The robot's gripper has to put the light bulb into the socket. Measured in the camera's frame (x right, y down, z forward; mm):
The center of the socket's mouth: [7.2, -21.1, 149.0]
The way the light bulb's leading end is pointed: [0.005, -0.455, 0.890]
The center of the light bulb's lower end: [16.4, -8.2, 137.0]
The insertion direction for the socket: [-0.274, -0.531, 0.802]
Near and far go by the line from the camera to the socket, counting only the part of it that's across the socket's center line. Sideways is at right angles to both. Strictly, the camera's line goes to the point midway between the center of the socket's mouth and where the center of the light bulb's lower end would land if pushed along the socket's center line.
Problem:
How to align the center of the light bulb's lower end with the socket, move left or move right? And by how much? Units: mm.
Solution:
1.0 mm left

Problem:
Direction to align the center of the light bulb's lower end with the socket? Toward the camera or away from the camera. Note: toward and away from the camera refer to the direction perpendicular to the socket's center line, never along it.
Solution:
toward

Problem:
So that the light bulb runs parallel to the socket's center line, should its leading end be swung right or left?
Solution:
left

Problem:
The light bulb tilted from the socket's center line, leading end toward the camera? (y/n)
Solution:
no
